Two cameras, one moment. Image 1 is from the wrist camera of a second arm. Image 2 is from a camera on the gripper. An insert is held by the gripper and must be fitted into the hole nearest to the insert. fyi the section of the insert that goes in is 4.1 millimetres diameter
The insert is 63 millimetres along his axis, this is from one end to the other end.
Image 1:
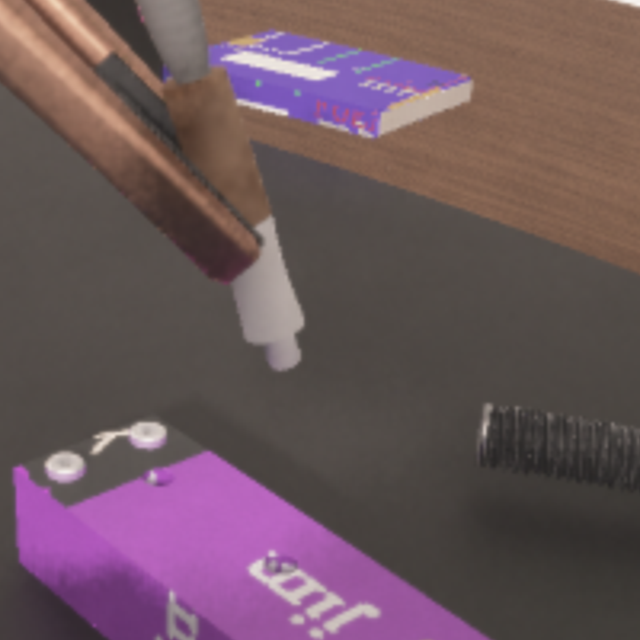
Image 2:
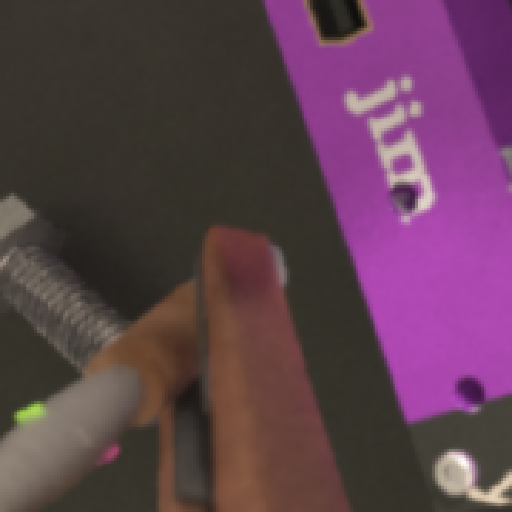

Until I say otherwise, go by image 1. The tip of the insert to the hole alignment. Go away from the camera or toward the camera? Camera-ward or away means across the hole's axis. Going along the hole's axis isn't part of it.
toward

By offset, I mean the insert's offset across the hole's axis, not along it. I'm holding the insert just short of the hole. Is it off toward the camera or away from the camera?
It's off away from the camera.

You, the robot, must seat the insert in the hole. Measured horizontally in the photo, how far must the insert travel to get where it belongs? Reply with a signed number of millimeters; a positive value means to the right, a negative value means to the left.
+2 mm

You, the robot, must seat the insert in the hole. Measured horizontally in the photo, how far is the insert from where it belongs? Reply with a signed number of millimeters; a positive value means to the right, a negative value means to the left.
-2 mm
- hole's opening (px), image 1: x=281, y=564
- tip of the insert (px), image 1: x=285, y=363
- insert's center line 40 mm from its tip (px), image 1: x=188, y=61
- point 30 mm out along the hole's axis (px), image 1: x=299, y=366
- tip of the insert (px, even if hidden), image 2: x=268, y=258
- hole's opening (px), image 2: x=403, y=199
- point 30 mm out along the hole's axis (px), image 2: x=257, y=230
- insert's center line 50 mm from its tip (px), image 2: x=61, y=441
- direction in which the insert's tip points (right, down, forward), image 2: [0.41, -0.20, 0.89]
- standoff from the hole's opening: 29 mm
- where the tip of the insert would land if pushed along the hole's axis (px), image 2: x=406, y=225
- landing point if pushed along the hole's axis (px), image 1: x=269, y=550
